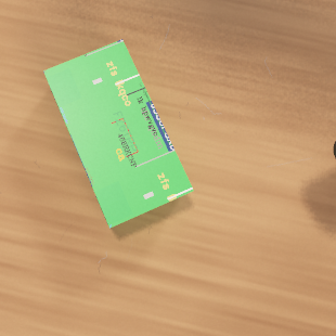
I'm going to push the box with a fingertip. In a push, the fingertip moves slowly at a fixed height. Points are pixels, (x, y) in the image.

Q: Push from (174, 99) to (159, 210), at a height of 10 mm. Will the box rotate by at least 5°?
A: Yes
